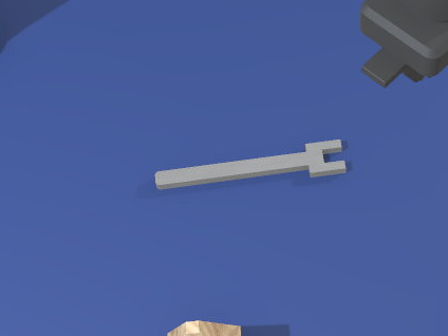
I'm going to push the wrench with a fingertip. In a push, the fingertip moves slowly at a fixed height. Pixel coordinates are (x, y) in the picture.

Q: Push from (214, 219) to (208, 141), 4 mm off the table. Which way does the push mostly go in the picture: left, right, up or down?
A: up

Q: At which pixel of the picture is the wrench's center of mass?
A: (259, 167)

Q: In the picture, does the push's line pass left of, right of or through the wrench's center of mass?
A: Left of it

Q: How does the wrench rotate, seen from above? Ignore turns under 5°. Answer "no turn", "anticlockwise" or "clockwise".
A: clockwise
